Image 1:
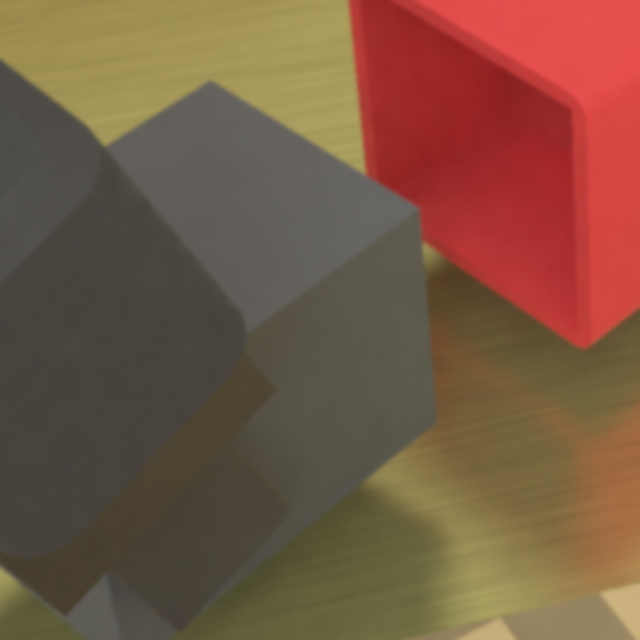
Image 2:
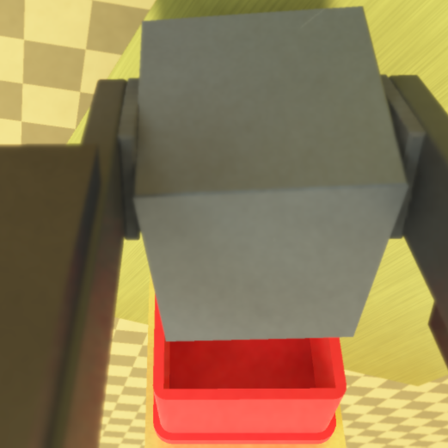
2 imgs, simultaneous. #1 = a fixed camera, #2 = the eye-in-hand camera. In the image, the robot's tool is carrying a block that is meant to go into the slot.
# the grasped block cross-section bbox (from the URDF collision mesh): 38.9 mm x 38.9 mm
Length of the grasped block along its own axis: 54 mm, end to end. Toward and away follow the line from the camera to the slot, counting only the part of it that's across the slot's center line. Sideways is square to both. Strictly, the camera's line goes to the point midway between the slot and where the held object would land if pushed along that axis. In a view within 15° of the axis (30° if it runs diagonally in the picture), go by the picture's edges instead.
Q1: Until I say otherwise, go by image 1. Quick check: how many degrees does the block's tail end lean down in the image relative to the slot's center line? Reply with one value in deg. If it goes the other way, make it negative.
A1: 1.5
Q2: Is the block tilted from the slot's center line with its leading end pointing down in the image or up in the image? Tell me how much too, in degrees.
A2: Up, 1.5°
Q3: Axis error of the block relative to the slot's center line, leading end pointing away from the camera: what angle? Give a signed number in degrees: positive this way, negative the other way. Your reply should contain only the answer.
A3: 1.4
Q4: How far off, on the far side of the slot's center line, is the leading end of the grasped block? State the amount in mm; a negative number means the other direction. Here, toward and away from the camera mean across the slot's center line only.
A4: 0.9
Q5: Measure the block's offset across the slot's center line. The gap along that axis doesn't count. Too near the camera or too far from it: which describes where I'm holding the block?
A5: Too far from it.
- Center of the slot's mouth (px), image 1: (468, 158)
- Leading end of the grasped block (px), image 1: (326, 251)
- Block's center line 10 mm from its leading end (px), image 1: (270, 291)
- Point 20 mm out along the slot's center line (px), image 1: (361, 230)
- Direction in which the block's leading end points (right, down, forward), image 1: [0.64, -0.48, 0.60]
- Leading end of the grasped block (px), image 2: (252, 259)
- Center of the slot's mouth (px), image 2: (244, 310)
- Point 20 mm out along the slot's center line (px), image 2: (247, 273)
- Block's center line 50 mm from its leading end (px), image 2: (258, 107)
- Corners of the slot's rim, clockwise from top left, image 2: (165, 243), (315, 240), (336, 388), (163, 389)
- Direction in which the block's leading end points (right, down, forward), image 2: [0.10, 0.57, 0.82]
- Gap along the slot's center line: 25.7 mm
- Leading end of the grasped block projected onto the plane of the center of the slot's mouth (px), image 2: (247, 308)
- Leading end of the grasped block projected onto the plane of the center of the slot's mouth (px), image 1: (464, 158)
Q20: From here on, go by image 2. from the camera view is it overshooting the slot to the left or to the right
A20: to the right
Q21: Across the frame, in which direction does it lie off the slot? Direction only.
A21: right
